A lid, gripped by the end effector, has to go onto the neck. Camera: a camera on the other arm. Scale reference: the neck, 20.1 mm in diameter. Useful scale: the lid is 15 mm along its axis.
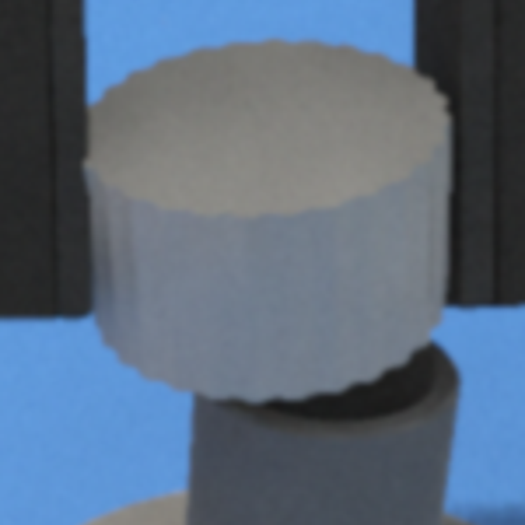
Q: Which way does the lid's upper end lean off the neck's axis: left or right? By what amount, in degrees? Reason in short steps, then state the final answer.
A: Leading end at x=268, y=301
10 mm back along its center line: x=263, y=180
If it were straight, that would be at x=278, y=175
The difference has a component of 13.8 px left
At about 14.11 px/mm, that's 13.8 / 14.11 = 1.0 mm
Its upper end leans asin(1.0 / 10) = 6° that way, so its leading end points right
Answer: 6 degrees left

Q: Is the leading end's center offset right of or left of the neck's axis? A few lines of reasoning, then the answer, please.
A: Leading end at x=268, y=301, neck at x=327, y=366
Gap along the axis ≈ 5.4 mm
Pushed straight on, it lands at x=263, y=365
Its miss has a component of 63.6 px left
Scale that way ≈ 13.34 px/mm
Offset = 63.6 / 13.34 = 4.8 mm
Answer: left

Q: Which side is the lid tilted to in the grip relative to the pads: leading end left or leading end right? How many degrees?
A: 7 degrees right

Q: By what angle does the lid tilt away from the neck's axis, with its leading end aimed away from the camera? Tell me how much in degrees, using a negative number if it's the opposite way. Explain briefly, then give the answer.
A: If it were straight, the lid would be seen about 63° from end-on
It's seen about 58° from end-on
Its upper end leans 63 - 58 = 5° towards the camera, so its leading end points away from the camera
Answer: 5
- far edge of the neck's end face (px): x=331, y=307
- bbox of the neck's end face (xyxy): [200, 306, 456, 431]
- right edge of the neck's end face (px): x=456, y=375
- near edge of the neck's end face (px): x=323, y=431
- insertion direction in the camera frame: [-0.02, 0.81, 0.59]
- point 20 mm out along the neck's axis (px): x=351, y=114
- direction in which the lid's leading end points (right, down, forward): [0.09, 0.76, 0.65]
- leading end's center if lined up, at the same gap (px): x=333, y=302
